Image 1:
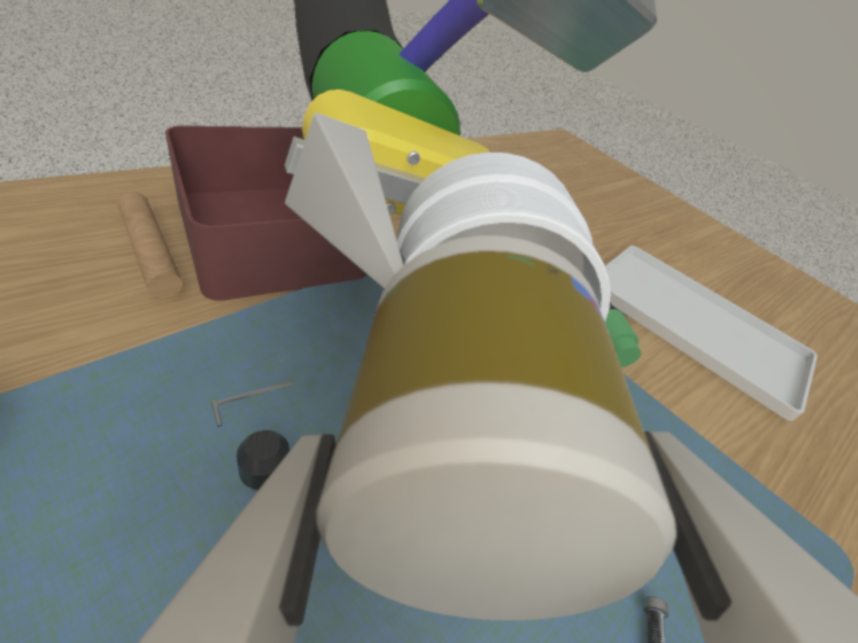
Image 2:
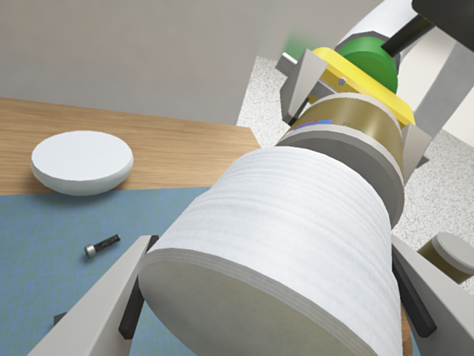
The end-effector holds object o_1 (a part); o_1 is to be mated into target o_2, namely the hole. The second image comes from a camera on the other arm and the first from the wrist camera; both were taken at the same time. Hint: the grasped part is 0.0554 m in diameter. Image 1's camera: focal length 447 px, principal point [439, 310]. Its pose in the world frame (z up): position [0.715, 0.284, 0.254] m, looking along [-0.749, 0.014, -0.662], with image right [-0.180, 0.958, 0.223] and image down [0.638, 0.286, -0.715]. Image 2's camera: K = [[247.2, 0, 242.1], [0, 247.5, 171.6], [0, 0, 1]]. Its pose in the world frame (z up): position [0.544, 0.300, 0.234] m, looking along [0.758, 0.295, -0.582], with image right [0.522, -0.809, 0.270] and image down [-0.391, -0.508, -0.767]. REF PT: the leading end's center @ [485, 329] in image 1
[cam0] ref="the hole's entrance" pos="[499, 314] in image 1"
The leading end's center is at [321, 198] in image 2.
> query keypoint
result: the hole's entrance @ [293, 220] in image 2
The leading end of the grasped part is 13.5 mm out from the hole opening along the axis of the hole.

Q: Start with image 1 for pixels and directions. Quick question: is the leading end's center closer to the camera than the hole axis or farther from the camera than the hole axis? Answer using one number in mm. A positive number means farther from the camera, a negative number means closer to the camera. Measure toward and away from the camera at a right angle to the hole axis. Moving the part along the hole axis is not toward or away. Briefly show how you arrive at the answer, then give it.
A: Image 1: leading end at [485, 329], hole at [499, 314]
Image 2: leading end at [321, 198], hole at [293, 220]
Let g be the gap along the axis, d the offset away from image 1's camera, and s the offset to the right in image 1
s ≈ -4.2 mm
In image 1 it looks 3.0 mm out along the axis: 0.61 g + 0.79 d + 0.02 s = 3.0
In image 2 it looks 12.1 mm out along the axis: 0.73 g - 0.59 d + 0.34 s = 12.1
Solving: g = 13.4 mm, d = -6.4 mm
Answer: -6.4
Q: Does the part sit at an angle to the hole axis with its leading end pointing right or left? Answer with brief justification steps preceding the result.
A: Leading end at [485, 329]
50 mm back along its center line: [488, 522]
If it were straight, that would be at [508, 518]
The difference has a component of 20.2 px left
At about 6.06 px/mm, that's 20.2 / 6.06 = 3.3 mm
Its back end leans asin(3.3 / 50) = 4° that way, so its leading end points right
Answer: Right
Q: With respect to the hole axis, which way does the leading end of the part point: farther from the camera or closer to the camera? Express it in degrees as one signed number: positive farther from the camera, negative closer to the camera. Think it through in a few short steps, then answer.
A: Leading end at [485, 329]
50 mm back along its center line: [488, 522]
If it were straight, that would be at [508, 518]
The difference has a component of 2.1 px farther from the camera
At about 3.21 px/mm, that's 2.1 / 3.21 = 0.7 mm
Its back end leans asin(0.7 / 50) = 1° that way, so its leading end points closer to the camera
Answer: -1
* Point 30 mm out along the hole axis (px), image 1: [512, 392]
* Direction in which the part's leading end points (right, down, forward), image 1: [0.07, -0.61, 0.79]
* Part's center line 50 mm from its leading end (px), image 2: [341, 146]
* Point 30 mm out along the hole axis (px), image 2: [311, 175]
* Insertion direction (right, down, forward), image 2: [-0.42, 0.55, -0.73]
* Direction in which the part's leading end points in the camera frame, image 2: [-0.46, 0.49, -0.74]
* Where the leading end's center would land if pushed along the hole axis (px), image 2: [314, 221]
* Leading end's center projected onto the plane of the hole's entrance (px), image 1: [481, 298]
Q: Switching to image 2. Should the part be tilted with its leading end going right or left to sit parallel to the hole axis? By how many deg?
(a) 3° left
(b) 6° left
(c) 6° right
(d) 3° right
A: d
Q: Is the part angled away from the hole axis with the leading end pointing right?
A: No
